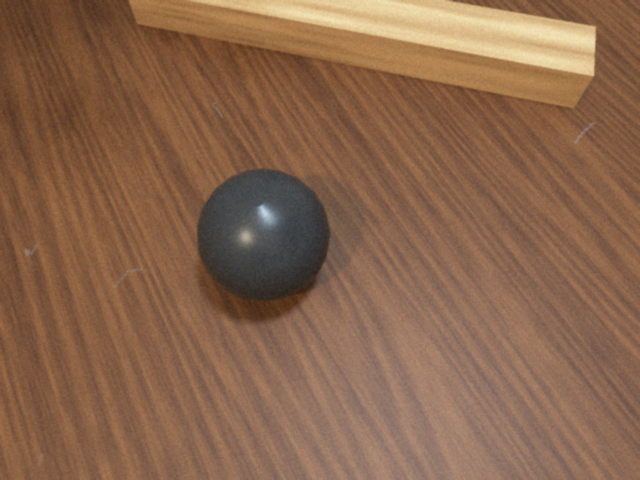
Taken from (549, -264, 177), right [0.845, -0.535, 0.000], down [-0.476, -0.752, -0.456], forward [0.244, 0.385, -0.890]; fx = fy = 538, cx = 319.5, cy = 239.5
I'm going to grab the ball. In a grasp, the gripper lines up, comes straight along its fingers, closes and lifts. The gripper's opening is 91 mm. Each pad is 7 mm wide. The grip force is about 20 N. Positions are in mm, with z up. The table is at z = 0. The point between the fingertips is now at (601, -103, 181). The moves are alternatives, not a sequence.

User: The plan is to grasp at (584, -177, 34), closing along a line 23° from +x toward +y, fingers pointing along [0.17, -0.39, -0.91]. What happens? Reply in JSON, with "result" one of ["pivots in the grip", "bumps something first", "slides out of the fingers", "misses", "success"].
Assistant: {"result": "slides out of the fingers"}

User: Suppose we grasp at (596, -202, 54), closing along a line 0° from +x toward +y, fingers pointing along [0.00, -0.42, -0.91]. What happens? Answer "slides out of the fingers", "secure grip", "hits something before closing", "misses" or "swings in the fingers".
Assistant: misses
